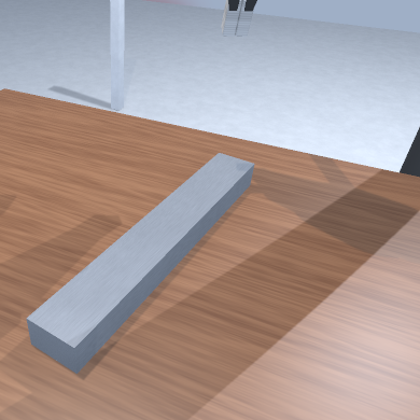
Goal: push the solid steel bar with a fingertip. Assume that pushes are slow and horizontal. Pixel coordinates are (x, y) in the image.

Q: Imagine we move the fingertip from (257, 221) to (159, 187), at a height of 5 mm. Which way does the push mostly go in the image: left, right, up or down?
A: left

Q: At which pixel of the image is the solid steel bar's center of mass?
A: (165, 235)

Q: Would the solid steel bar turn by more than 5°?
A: Yes.
